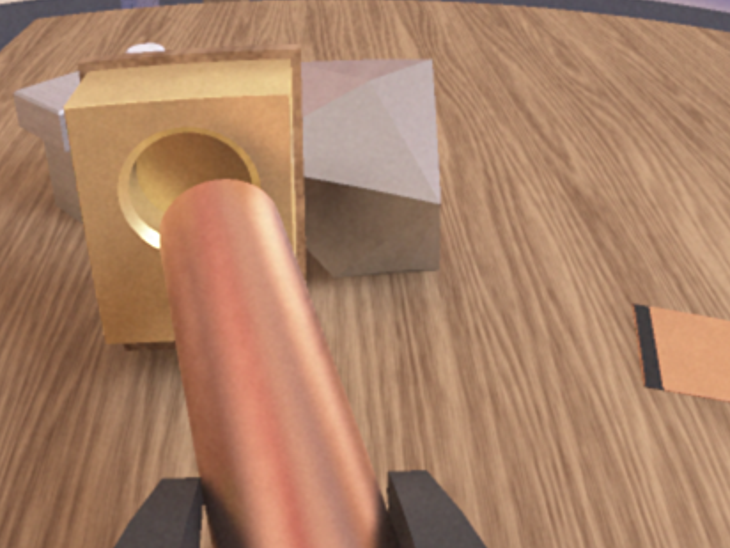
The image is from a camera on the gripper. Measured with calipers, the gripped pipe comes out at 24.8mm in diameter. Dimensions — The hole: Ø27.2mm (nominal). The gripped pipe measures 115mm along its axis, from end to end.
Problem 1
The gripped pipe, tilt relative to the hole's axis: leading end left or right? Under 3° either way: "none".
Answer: Left

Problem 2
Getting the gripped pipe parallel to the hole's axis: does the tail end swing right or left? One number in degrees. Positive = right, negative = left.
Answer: -13

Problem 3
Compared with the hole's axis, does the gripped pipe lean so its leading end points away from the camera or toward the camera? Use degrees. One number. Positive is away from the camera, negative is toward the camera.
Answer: -2

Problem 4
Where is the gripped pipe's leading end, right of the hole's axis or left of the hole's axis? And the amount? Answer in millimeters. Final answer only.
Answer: Right, 8 mm

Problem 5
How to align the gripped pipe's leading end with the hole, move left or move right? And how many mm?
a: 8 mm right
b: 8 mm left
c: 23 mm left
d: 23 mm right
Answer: b

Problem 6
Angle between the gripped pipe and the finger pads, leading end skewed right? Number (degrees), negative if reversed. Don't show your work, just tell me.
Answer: -10
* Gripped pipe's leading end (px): [220, 232]
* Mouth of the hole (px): [189, 193]
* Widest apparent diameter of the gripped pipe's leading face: 123 px
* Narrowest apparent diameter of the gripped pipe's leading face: 101 px
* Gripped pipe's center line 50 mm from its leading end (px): [265, 401]
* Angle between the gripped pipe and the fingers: 23°
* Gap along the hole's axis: 16 mm
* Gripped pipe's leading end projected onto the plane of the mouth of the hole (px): [225, 199]
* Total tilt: 13°
